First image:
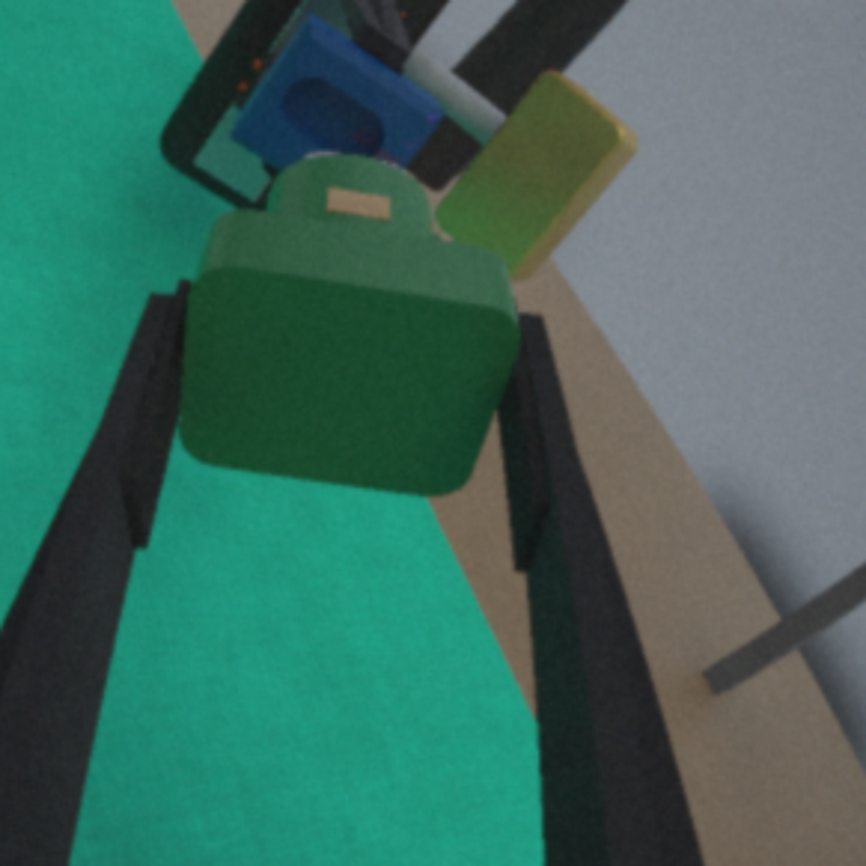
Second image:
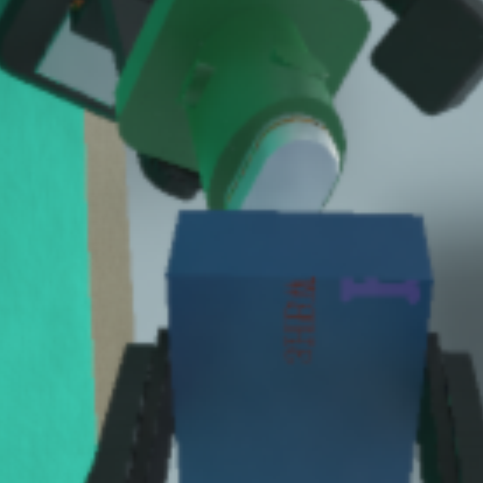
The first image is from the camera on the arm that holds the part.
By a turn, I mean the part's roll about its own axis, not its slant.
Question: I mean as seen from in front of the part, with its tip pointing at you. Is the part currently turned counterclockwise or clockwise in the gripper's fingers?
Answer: Counterclockwise
